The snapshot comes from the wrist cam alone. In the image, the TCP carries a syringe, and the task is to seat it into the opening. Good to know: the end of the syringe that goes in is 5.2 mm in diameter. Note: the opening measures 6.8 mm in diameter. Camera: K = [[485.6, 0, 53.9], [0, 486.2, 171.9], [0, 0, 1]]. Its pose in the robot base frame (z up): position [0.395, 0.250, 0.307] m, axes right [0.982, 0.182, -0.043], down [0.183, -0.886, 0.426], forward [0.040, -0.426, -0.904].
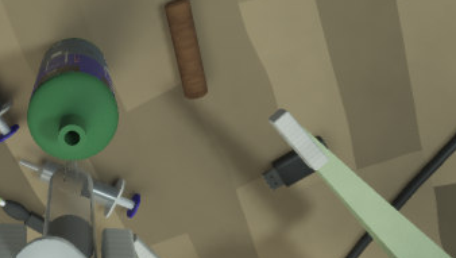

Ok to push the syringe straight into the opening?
Yes. It's lined up and straight, so push it straight in.

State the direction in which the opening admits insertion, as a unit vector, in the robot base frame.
[0.00, 0.00, -1.00]

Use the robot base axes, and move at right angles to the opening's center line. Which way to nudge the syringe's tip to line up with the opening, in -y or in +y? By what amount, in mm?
0.0 mm
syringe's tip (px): (71, 165)
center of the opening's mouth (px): (72, 138)
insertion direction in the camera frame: [0.04, -0.43, 0.90]
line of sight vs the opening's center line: 21°
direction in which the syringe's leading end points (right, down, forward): [0.04, -0.43, 0.90]
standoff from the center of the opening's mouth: 27.6 mm
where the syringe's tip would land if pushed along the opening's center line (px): (72, 138)
